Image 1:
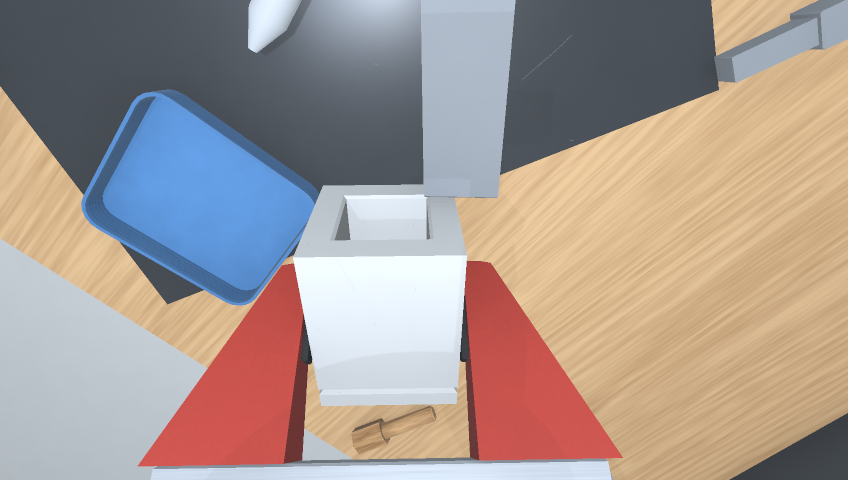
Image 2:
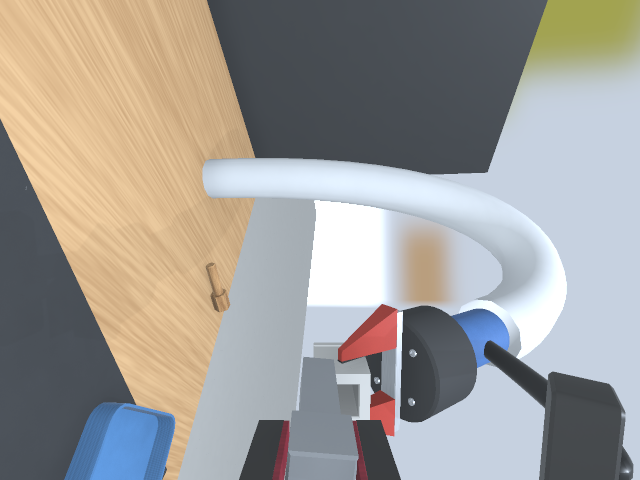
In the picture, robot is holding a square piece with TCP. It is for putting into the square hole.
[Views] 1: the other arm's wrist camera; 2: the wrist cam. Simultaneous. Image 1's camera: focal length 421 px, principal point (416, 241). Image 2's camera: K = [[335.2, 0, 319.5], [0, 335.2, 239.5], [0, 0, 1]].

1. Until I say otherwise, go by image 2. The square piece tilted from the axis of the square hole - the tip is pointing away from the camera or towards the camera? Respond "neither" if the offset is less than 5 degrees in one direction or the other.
neither
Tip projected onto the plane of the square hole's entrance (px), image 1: (460, 187)
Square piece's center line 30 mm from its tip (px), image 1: (465, 55)
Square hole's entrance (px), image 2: (341, 401)
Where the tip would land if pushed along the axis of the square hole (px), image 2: (317, 370)

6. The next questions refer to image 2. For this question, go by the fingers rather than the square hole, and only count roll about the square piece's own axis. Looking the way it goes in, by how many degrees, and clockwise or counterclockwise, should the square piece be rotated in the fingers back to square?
It should be rotated 6° counterclockwise back to square.

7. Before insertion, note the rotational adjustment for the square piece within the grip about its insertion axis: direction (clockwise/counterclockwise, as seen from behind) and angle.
Counterclockwise, 6°

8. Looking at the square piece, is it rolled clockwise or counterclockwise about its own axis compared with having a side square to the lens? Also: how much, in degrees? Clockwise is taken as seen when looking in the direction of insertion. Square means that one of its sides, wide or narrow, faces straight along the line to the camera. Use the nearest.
Clockwise, 7 degrees
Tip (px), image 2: (317, 372)
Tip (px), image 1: (460, 182)
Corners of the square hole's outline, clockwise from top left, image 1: (346, 196), (426, 195), (430, 237), (333, 238)

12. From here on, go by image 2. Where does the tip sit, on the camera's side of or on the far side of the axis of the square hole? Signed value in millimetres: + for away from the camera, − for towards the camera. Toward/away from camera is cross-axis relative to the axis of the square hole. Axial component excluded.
-19.6

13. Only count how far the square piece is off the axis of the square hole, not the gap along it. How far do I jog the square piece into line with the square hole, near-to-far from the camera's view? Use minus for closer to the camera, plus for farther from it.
+19.6 mm

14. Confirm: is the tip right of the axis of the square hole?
No
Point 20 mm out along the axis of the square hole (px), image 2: (344, 423)
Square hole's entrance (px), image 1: (384, 215)

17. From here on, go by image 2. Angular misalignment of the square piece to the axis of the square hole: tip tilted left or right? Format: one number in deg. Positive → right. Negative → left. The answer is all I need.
-1
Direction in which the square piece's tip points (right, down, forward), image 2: [-0.02, -0.12, 0.99]
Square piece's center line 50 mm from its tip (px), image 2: (318, 432)

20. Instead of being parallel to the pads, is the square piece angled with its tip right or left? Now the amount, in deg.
Left, 1 degree

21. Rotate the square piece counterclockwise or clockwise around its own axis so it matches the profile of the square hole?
Counterclockwise

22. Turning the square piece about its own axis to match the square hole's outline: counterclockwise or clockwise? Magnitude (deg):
Counterclockwise, 6 degrees

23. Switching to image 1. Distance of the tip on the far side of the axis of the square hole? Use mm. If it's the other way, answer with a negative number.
15.1

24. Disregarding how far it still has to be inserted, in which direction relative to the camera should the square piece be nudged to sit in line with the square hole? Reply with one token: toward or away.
toward
